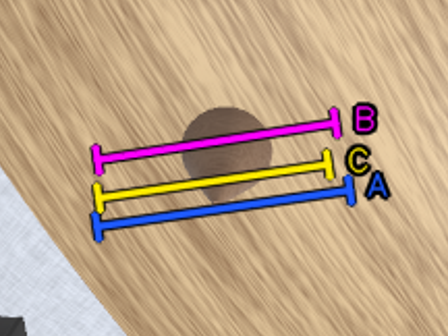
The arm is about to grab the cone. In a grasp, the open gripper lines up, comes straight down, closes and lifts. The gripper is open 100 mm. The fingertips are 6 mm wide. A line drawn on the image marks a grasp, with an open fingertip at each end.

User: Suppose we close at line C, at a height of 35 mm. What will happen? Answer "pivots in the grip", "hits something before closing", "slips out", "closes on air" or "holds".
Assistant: holds
